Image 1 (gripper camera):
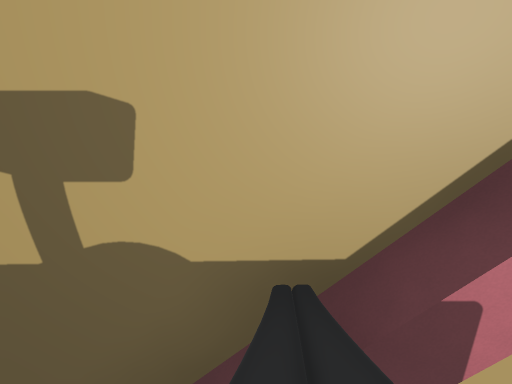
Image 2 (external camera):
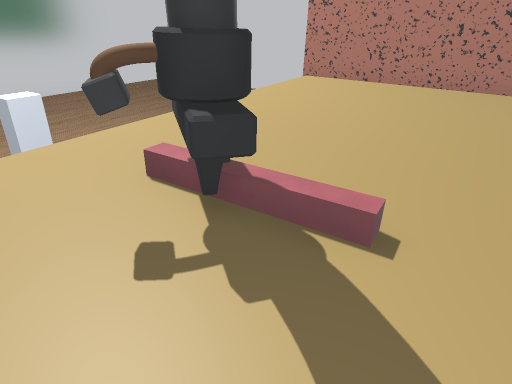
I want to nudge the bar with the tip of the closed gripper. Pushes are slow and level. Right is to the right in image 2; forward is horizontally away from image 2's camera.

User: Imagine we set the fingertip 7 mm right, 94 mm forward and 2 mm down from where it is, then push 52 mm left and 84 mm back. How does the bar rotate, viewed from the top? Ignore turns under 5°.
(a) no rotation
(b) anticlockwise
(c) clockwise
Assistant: b
